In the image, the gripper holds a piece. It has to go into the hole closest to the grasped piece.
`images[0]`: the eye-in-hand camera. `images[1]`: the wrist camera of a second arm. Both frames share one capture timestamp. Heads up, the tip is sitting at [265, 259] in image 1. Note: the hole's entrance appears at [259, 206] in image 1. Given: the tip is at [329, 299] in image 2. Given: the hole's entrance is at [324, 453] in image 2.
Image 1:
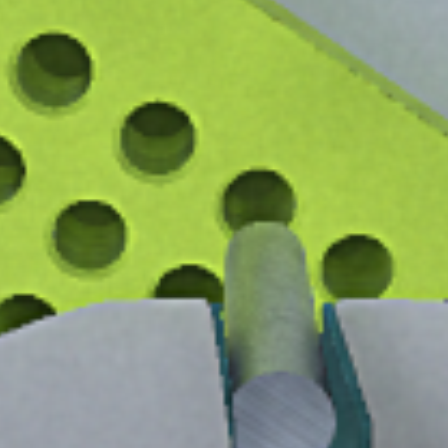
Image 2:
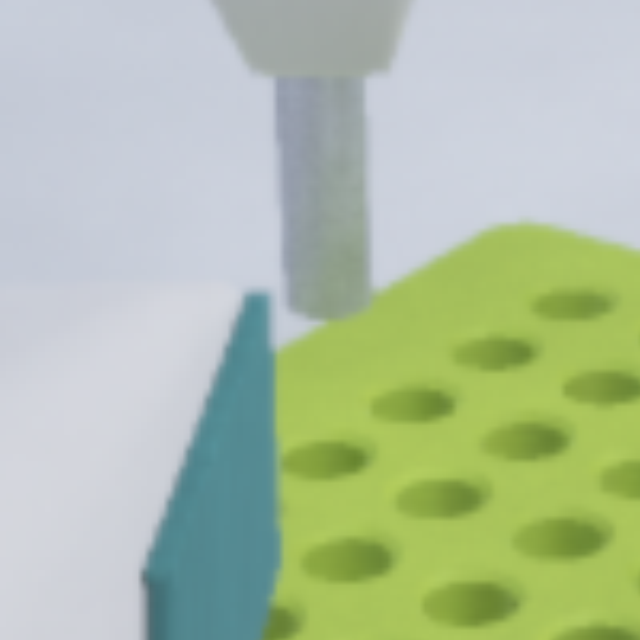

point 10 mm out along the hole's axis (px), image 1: [265, 232]
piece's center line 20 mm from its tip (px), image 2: [320, 98]
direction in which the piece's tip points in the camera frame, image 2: [0.00, 0.91, 0.41]
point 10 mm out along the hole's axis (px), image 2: [320, 357]
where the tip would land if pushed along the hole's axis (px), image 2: [335, 455]
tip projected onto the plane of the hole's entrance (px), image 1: [255, 216]
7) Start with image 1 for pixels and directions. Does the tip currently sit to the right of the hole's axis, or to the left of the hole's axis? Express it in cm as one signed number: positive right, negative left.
-0.06
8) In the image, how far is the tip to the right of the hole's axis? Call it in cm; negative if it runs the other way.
-0.06
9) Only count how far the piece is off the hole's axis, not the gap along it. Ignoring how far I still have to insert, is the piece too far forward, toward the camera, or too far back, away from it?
It's too far back.
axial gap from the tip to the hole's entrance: 1.60 cm
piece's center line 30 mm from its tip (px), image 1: [275, 373]
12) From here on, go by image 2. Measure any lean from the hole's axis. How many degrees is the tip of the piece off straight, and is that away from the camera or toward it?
2°, away from the camera
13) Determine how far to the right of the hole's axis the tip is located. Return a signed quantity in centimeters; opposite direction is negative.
0.10
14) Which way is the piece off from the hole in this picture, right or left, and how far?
Right, 1.0 mm
